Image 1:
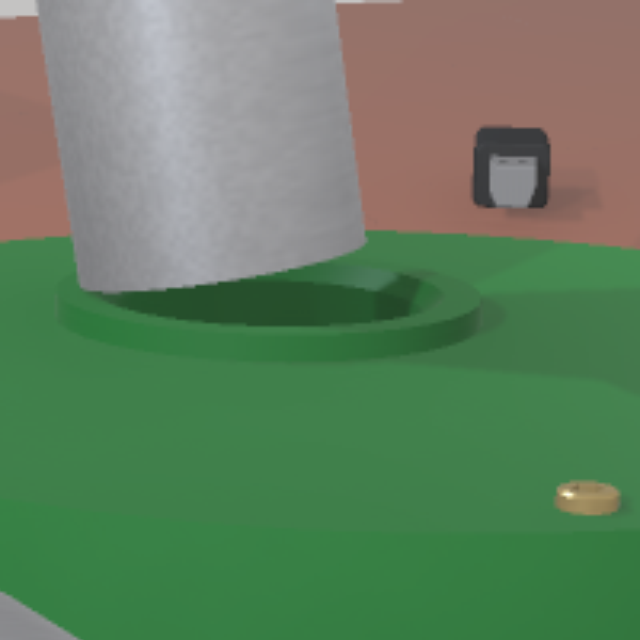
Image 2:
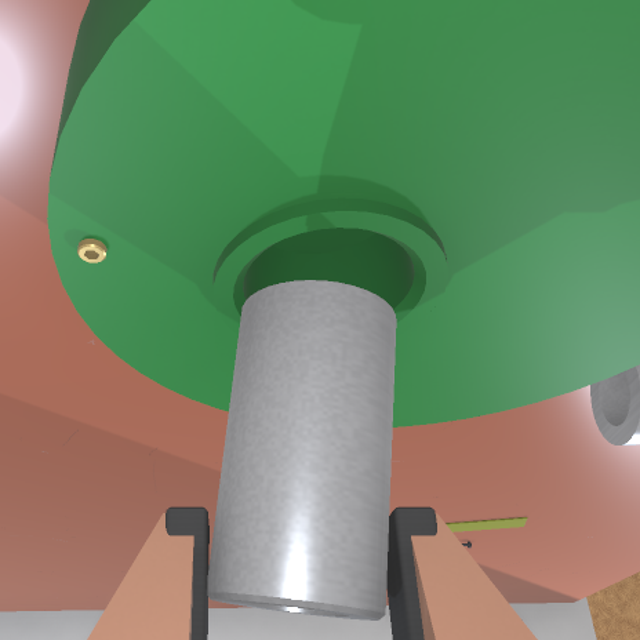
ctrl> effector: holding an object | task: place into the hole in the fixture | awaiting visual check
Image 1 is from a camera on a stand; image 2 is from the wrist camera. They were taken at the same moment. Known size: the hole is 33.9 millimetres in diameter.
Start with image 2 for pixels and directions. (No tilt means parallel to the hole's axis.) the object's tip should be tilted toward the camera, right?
no

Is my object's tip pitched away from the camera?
No.

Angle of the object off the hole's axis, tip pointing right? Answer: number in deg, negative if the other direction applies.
8

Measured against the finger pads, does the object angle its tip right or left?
right

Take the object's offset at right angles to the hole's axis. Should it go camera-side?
Yes.

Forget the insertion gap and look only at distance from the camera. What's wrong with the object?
Too far from the camera.
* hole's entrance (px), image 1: (267, 291)
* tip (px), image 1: (222, 263)
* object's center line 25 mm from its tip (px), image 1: (189, 28)
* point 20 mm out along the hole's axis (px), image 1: (274, 103)
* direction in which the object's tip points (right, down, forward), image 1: [0.16, 0.95, 0.26]
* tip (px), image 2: (317, 320)
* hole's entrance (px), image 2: (328, 294)
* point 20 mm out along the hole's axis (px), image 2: (335, 381)
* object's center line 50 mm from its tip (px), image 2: (296, 571)
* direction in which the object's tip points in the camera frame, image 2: [0.12, -0.93, 0.33]
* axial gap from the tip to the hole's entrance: 3.0 mm
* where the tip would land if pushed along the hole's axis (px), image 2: (316, 308)
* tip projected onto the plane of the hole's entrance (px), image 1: (221, 290)

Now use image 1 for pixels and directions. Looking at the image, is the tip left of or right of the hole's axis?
left

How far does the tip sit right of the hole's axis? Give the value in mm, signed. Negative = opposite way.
-5.0
